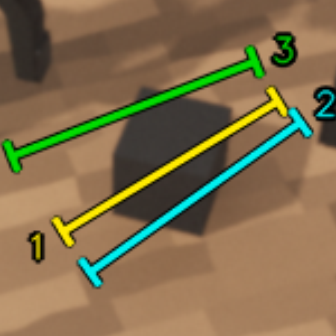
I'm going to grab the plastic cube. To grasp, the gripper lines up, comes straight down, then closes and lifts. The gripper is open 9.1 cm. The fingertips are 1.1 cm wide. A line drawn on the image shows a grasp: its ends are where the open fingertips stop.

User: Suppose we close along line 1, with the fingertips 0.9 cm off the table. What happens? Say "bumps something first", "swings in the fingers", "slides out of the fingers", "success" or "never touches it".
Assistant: success
